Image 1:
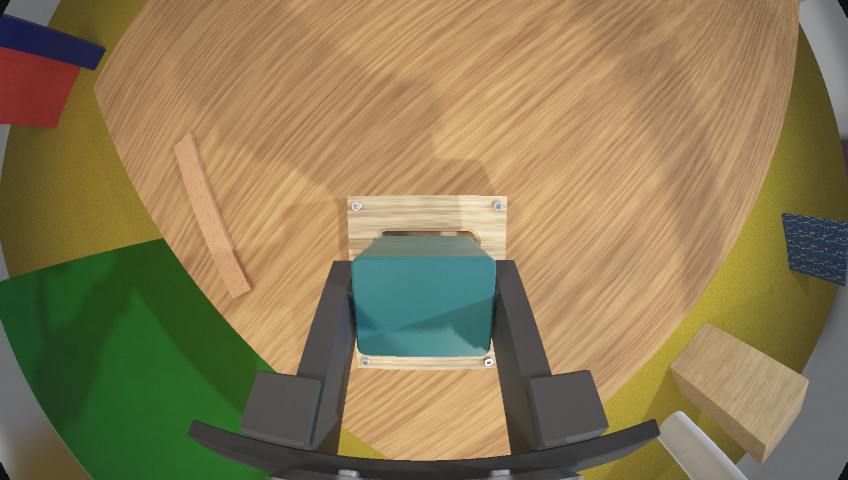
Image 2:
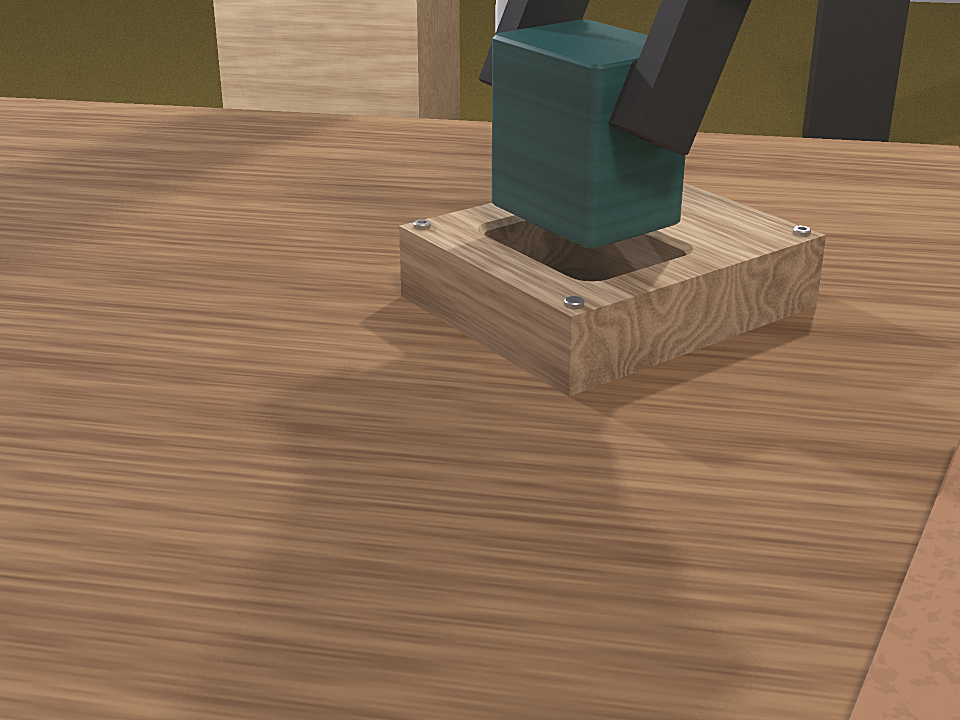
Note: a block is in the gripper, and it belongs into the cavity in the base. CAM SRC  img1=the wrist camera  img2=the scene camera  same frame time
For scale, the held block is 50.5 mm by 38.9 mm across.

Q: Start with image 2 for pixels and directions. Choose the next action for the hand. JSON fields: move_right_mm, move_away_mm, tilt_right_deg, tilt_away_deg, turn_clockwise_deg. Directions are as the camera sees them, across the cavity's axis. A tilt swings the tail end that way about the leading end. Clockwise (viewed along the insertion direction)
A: {"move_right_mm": 0.1, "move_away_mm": 1.9, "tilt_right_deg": 0, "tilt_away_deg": 0, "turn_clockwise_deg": 0}
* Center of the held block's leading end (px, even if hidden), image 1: [424, 272]
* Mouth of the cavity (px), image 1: [426, 270]
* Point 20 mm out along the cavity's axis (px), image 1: [427, 280]
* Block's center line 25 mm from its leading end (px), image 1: [424, 286]
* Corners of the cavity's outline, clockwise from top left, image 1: [376, 231], [477, 231], [474, 306], [378, 307]
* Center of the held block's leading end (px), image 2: [584, 213]
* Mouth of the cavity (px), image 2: [583, 238]
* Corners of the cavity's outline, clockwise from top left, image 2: [476, 227], [579, 201], [694, 249], [587, 281]
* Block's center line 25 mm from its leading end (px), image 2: [587, 136]
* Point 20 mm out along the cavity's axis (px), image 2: [585, 178]
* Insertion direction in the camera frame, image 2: [0.00, 0.89, 0.45]
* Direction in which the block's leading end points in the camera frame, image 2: [0.00, 0.89, 0.46]
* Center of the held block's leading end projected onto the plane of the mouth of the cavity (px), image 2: [582, 240]
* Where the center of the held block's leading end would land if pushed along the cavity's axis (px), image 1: [424, 268]
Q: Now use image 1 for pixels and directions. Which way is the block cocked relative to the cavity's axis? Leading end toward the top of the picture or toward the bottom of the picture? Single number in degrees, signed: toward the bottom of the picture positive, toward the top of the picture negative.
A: 0
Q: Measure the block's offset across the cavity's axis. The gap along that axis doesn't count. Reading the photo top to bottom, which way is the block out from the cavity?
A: Toward the top
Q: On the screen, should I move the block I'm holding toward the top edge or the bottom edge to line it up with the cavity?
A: bottom
